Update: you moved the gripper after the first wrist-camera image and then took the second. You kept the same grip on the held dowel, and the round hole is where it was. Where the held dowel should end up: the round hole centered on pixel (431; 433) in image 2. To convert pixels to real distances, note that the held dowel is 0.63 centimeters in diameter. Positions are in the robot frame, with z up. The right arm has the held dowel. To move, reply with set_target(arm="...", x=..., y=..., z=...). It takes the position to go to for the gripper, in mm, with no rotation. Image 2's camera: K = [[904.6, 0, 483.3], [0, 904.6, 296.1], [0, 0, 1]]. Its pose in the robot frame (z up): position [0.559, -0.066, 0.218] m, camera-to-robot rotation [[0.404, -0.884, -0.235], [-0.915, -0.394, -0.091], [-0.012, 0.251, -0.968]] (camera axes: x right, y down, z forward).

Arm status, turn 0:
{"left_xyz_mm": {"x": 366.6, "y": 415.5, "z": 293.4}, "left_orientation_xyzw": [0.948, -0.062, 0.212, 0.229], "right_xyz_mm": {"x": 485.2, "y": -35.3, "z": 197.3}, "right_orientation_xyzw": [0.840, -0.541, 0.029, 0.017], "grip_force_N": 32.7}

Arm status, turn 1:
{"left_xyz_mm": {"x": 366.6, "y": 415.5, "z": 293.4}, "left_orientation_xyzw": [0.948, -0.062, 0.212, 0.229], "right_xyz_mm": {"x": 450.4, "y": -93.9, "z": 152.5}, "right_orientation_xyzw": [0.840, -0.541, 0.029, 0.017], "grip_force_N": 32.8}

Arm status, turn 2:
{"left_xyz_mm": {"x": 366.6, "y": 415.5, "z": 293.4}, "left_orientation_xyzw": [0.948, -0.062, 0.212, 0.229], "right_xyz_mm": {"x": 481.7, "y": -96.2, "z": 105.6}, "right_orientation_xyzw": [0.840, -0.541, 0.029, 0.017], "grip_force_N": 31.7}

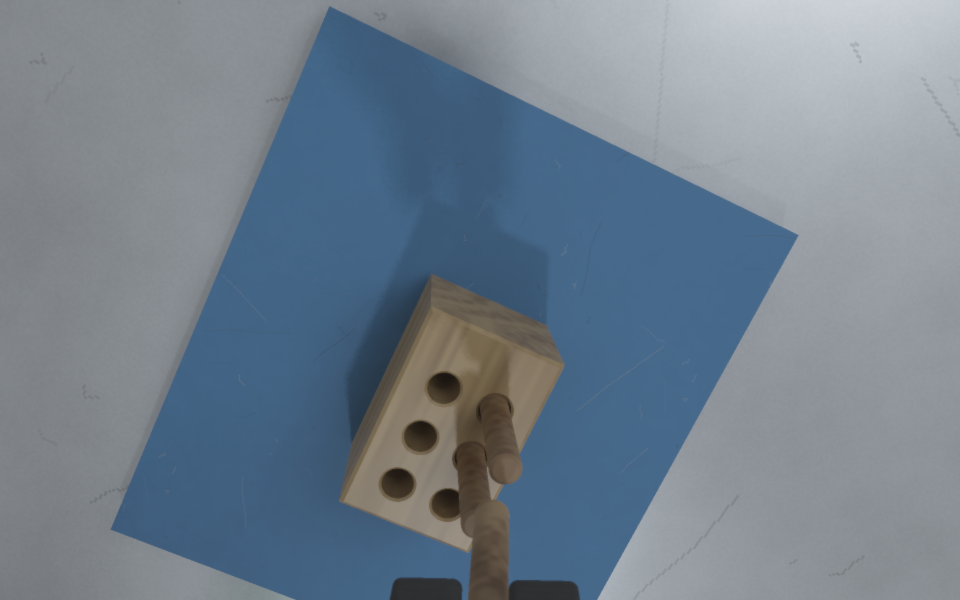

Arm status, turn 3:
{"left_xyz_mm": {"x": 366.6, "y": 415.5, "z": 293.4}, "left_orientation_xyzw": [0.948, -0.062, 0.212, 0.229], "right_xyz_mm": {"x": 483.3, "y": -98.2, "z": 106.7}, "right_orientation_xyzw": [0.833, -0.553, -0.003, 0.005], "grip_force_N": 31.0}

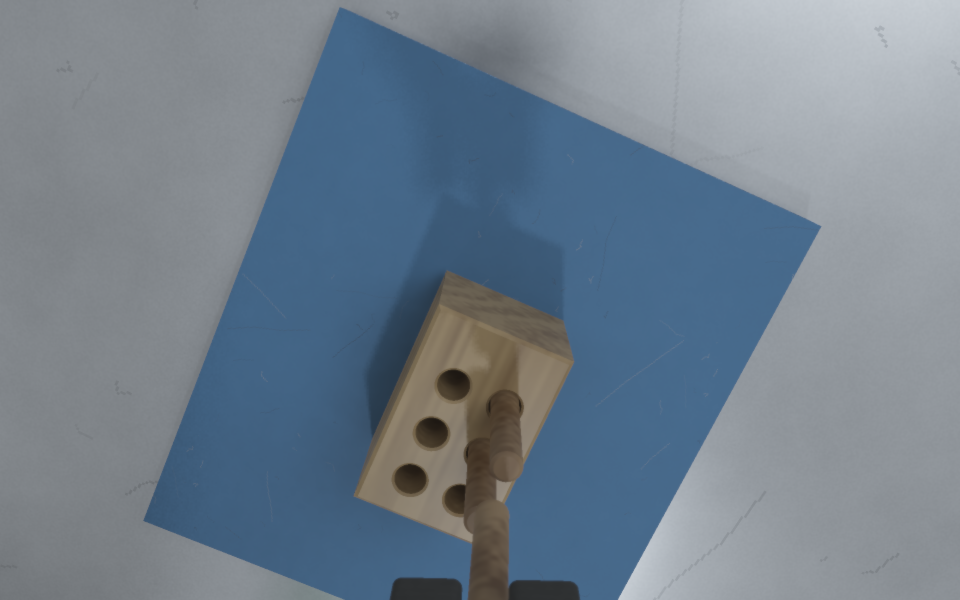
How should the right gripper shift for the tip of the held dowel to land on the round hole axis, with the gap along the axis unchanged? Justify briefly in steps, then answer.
Now at {"x": 483.3, "y": -98.2, "z": 106.7}
Move by {"x": -5.4, "y": 12.3, "z": 0.0}
x: 483.3 - 5.4 = 477.9
y: -98.2 + 12.3 = -85.9
z: 106.7 + 0.0 = 106.7
So: set_target(arm="right", x=477.9, y=-85.9, z=106.7)
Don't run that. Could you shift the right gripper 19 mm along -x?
set_target(arm="right", x=464.3, y=-98.2, z=106.7)
